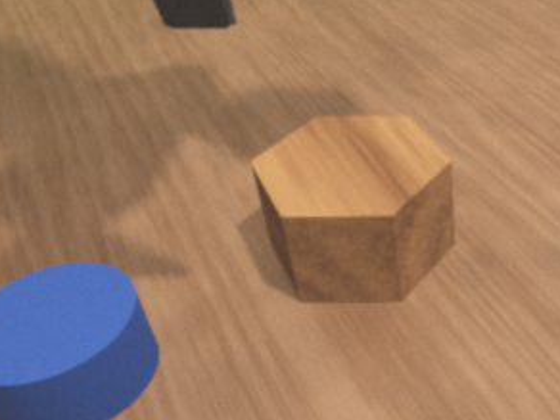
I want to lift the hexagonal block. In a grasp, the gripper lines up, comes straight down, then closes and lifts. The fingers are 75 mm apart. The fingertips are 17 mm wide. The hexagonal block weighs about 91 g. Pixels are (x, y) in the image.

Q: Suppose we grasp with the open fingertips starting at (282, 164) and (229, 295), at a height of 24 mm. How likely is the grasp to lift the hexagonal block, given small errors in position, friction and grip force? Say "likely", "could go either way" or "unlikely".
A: unlikely
